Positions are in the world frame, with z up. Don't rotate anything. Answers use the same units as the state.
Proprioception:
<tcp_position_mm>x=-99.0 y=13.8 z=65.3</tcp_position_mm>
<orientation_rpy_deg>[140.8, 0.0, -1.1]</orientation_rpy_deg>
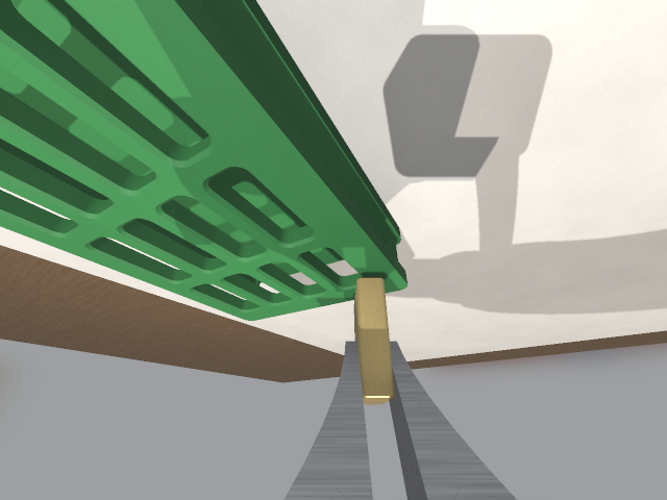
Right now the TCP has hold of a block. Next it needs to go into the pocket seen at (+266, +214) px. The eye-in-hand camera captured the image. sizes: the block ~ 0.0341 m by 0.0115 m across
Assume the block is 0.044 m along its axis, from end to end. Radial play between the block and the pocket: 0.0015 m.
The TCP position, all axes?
x=-99.0 y=13.8 z=65.3
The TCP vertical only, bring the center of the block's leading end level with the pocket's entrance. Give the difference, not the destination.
x=0.0 y=0.0 z=-4.5
